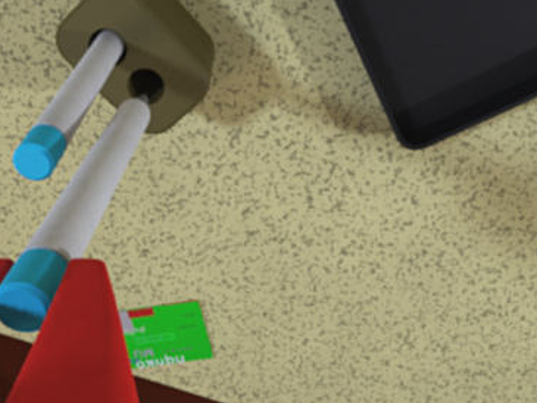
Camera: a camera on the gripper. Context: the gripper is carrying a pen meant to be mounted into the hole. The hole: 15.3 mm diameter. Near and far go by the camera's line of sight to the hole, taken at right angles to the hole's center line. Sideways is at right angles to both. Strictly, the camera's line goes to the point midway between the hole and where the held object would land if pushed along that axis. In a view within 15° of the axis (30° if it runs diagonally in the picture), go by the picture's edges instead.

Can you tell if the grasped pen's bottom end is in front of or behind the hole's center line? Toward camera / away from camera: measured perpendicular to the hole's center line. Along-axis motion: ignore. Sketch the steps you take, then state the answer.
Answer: Leading end at (145, 94), hole at (146, 86)
Gap along the axis ≈ 23.4 mm
Pushed straight in, it lands at (153, 74)
Its miss has a component of 14.0 px toward the viewer
Scale that way ≈ 2.35 px/mm
Offset = 14.0 / 2.35 = 6.0 mm
=> In front
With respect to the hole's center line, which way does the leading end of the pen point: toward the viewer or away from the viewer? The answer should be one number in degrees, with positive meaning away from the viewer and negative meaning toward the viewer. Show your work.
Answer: Leading end at (145, 94)
50 mm back along its center line: (121, 137)
If it were straight, that would be at (123, 150)
The difference has a component of 10.8 px toward the viewer
At about 2.91 px/mm, that's 10.8 / 2.91 = 3.7 mm
Its back end leans asin(3.7 / 50) = 4° that way, so its leading end points away from the viewer
=> 4
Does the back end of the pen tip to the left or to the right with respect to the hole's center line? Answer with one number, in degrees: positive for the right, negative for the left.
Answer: -2
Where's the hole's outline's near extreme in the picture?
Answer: (152, 70)
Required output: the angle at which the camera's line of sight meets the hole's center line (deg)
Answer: 21°
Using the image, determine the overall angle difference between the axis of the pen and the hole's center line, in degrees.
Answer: 5°
